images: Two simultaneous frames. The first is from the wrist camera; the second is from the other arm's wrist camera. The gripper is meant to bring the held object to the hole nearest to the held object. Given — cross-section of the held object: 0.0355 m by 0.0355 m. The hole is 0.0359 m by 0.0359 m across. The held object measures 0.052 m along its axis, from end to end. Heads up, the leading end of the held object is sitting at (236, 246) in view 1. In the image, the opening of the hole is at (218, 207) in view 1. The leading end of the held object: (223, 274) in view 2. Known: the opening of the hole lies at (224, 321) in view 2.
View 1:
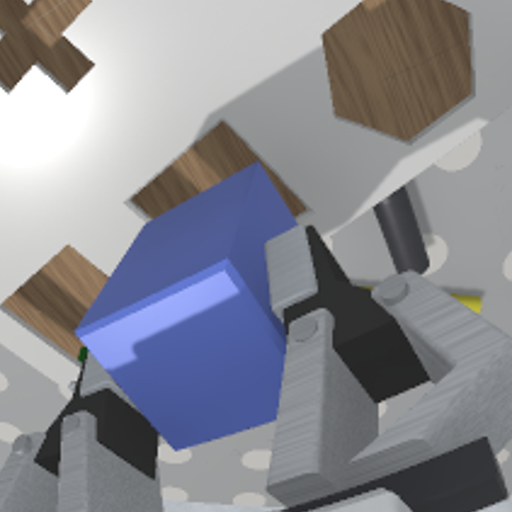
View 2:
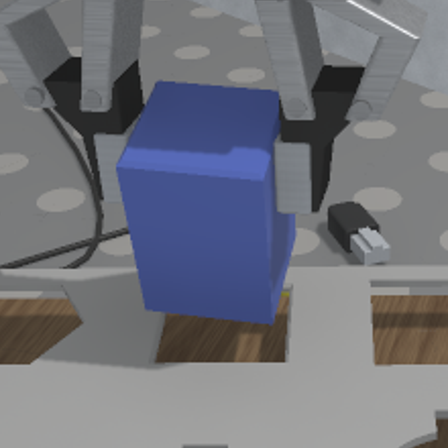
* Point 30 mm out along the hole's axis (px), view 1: (214, 275)
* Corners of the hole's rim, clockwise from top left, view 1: (127, 202), (222, 122), (310, 212), (214, 279)
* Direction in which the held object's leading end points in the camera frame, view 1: [0.25, -0.44, 0.86]
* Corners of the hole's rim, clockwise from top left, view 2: (170, 285), (289, 285), (284, 360), (152, 360)
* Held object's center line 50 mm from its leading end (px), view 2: (206, 130)
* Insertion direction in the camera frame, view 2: [0.02, 0.80, 0.60]
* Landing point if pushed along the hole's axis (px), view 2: (226, 305)
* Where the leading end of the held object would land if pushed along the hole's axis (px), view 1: (236, 224)
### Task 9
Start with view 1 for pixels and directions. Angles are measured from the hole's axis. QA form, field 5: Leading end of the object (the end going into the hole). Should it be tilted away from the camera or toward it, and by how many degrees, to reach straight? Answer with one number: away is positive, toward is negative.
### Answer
-7.7°
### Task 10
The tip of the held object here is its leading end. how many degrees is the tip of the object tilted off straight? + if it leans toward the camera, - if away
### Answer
-7.7°
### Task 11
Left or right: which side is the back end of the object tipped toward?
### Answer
Left
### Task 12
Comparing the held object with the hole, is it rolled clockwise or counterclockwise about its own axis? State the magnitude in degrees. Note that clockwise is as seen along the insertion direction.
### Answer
Clockwise, 8.6°
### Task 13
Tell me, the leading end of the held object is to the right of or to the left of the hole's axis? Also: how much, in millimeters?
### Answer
Right, 5 mm
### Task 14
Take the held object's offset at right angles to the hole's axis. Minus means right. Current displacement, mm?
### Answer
-5 mm
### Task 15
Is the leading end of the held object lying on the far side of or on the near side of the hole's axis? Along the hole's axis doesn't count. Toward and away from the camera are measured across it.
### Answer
Far side
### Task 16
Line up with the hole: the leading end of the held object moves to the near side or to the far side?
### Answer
Near side
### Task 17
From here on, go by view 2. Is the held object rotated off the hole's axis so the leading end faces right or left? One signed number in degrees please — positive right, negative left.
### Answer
1.0
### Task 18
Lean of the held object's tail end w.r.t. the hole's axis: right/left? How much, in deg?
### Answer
Left, 1.0°
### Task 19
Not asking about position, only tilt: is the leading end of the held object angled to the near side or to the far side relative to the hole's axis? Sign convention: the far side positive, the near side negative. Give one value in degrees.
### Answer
11.0
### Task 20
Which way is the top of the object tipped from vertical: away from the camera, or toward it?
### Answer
toward
